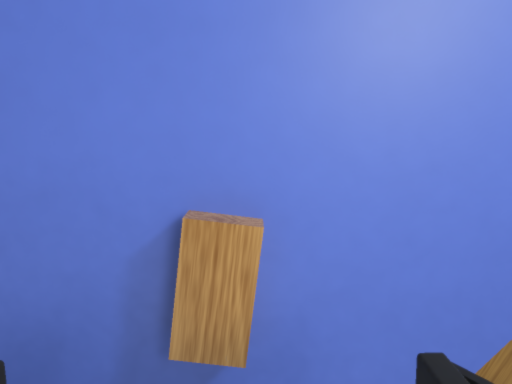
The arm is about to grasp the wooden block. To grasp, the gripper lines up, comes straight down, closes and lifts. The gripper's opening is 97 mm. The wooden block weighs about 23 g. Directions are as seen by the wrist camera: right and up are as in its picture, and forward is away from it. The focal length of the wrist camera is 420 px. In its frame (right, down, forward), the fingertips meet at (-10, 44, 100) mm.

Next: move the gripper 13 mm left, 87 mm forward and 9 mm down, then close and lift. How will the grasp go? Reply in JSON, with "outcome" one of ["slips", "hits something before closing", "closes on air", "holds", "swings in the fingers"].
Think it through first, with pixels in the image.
Open fingertips: (94, 313) and (312, 309)
Their height above the table: 12 mm
Way in: clear.
The fingers overlap it by 5 mm from their tips.
Width at the pads: 35 mm
Once gripped, the pads press on it about 10° from head-on.
Weight: about 23 g
Center of mass: (216, 287), 10 mm horizontally from the middle of where it's gripped
The pads can hold that.
Answer: {"outcome": "holds"}
